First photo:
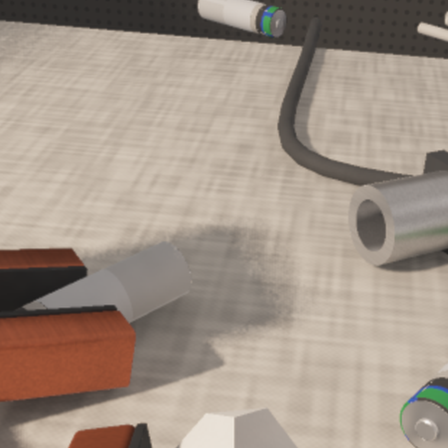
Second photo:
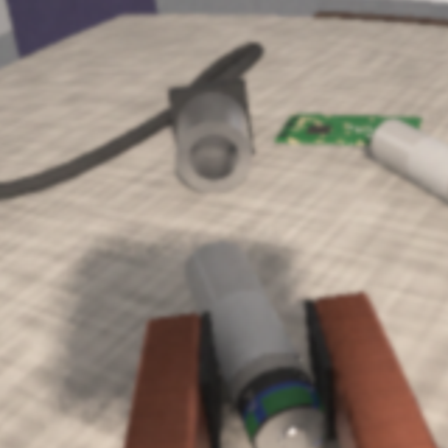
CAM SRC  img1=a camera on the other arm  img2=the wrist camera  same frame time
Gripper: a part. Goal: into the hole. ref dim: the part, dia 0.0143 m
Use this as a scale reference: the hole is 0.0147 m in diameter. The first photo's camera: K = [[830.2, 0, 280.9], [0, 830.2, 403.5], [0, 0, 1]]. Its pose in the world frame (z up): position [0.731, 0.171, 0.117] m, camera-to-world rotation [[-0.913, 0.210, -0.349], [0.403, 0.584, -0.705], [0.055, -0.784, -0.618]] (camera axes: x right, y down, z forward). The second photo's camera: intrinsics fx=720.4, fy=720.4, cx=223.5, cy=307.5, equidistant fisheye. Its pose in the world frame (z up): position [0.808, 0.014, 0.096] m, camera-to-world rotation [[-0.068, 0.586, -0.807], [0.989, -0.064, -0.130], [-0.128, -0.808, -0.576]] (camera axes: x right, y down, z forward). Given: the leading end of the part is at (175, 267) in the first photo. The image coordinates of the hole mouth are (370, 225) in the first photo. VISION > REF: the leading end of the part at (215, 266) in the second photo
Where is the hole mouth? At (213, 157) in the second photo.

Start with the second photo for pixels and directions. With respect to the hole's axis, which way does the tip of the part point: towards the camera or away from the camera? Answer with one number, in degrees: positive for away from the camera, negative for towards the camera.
-5

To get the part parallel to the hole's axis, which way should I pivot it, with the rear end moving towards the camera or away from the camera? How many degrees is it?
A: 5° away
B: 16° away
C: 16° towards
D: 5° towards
D

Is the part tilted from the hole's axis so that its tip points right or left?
Left

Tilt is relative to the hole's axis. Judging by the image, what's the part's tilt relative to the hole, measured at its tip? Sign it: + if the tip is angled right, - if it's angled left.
-14°

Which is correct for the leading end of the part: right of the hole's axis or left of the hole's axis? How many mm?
Left, 1 mm
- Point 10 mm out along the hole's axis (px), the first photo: (341, 232)
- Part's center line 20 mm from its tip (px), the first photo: (109, 299)
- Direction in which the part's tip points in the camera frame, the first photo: [0.73, -0.47, 0.49]
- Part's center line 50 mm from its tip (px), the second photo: (292, 434)
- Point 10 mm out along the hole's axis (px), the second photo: (214, 171)
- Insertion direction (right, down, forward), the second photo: [-0.03, -0.58, 0.82]
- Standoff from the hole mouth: 60 mm
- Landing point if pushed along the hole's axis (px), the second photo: (210, 159)
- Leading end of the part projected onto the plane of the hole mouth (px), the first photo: (368, 225)

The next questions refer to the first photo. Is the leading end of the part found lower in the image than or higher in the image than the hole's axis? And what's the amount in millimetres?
0 mm
